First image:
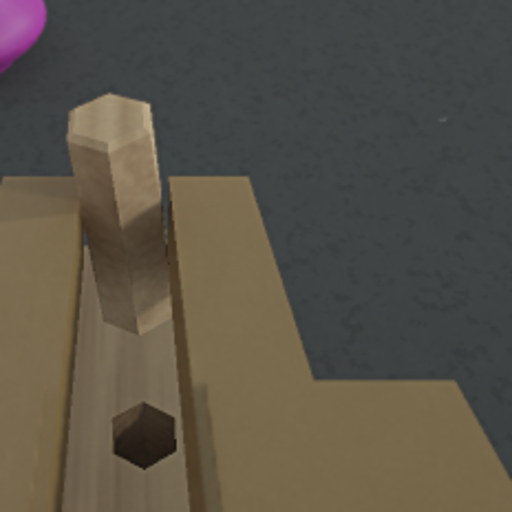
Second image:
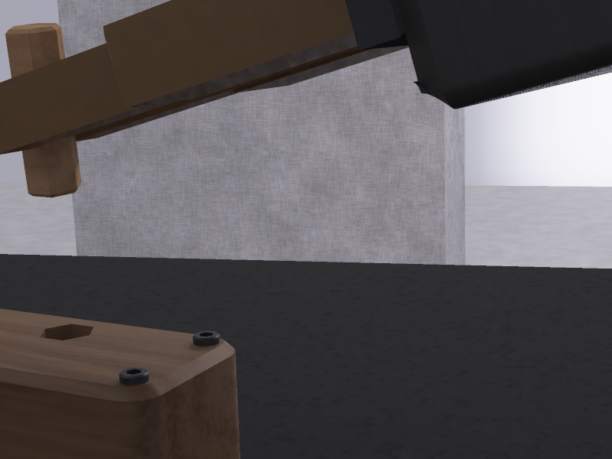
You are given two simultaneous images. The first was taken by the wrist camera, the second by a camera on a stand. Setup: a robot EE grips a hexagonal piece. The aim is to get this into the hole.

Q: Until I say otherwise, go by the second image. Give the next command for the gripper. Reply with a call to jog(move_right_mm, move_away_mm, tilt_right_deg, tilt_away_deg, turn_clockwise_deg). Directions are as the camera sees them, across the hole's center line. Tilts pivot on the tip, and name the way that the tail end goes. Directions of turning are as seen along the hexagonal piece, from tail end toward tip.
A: jog(0.1, -0.1, 3, 4, 0)
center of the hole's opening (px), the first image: (143, 434)
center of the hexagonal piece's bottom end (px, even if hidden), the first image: (139, 306)
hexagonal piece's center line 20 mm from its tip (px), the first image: (121, 194)
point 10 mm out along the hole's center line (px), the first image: (142, 392)
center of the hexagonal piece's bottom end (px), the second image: (55, 191)
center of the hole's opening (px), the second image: (67, 331)
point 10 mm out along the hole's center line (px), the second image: (63, 283)
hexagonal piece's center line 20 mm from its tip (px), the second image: (41, 89)
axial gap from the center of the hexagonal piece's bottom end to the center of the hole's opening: 28.4 mm
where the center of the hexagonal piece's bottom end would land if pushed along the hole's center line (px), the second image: (66, 331)
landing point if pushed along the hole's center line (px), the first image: (143, 434)
